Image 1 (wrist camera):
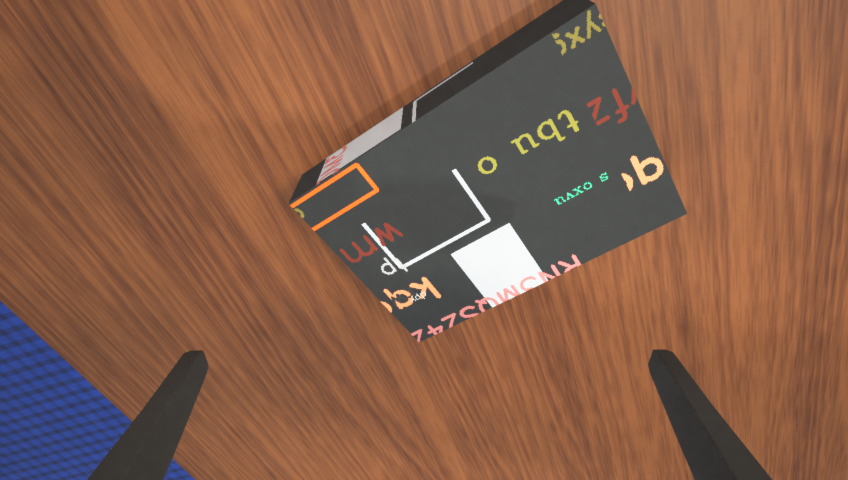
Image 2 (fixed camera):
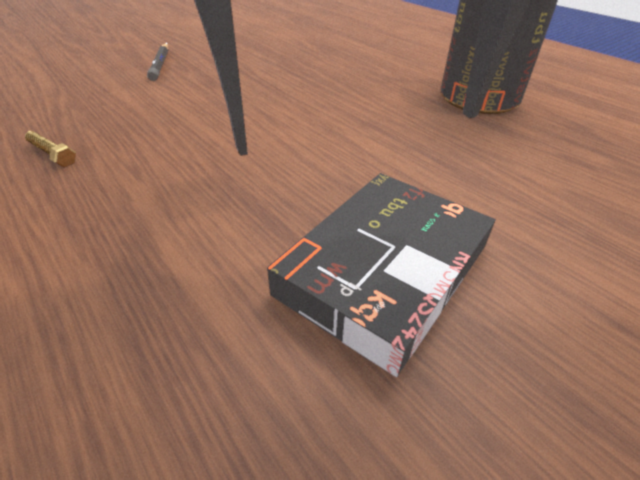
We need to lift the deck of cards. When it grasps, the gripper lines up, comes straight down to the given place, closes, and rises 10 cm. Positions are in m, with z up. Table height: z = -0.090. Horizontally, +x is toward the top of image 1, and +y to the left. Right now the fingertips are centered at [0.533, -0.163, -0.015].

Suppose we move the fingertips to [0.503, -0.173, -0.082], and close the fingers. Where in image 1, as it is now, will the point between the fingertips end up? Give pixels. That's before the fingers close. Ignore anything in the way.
[458, 270]

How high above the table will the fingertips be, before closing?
0.008 m

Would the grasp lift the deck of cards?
No

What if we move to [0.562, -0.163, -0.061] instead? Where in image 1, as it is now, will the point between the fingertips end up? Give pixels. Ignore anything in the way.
[427, 122]

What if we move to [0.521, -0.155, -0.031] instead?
[394, 343]

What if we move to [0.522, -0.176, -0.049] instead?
[477, 288]
